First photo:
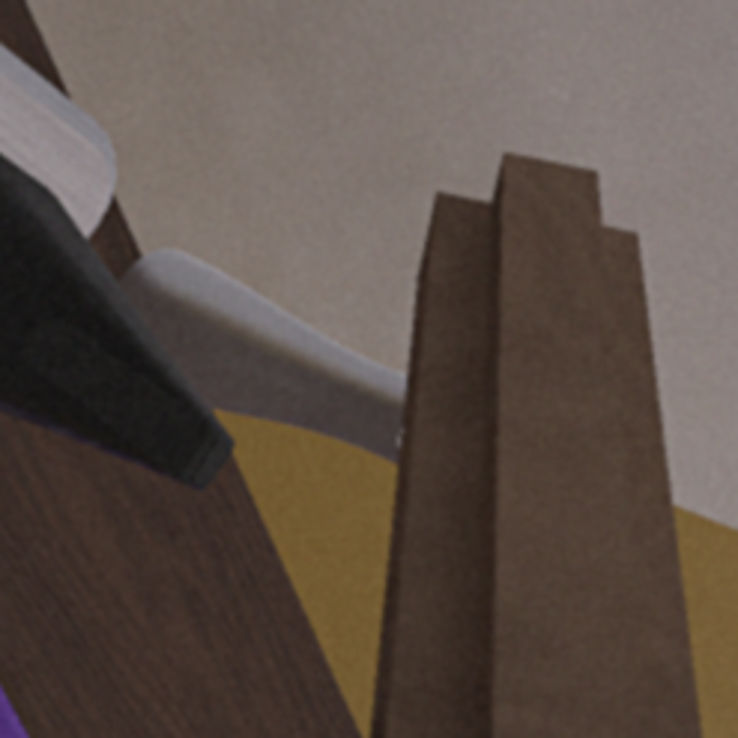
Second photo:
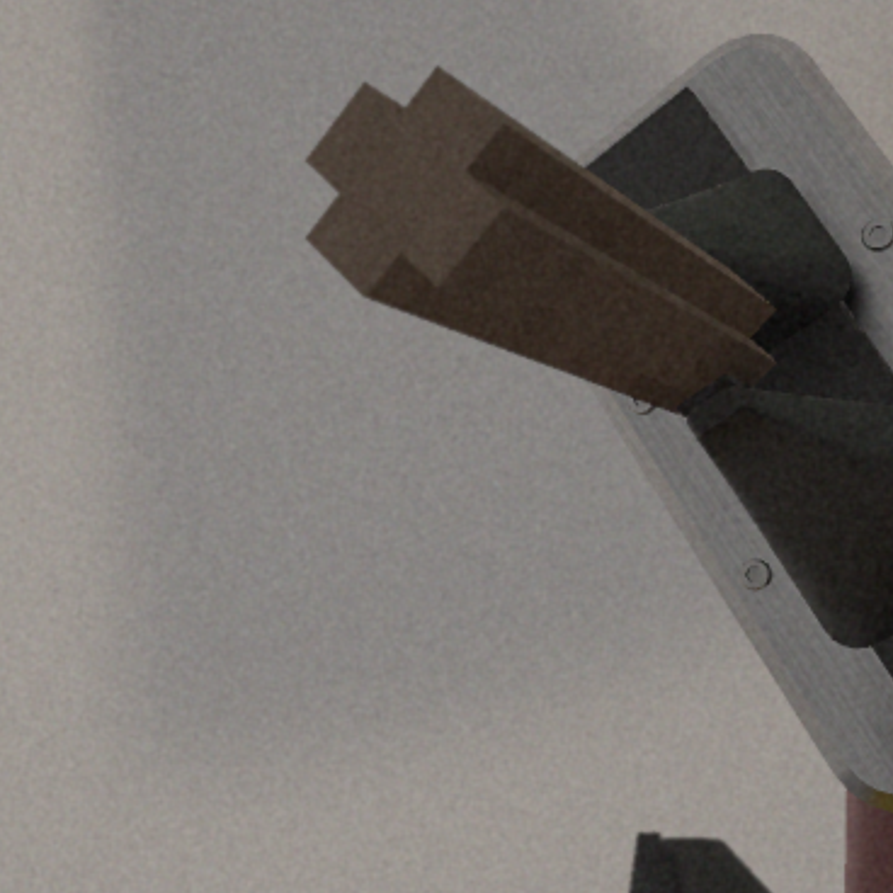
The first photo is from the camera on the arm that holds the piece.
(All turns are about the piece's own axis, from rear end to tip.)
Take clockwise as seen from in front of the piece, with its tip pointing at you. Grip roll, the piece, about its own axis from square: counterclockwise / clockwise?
counterclockwise
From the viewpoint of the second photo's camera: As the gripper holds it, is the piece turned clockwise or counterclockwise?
counterclockwise
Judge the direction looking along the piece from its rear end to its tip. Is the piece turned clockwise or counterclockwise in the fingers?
clockwise
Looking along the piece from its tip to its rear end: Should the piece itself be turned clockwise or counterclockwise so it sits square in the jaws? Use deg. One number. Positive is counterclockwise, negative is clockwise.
-14
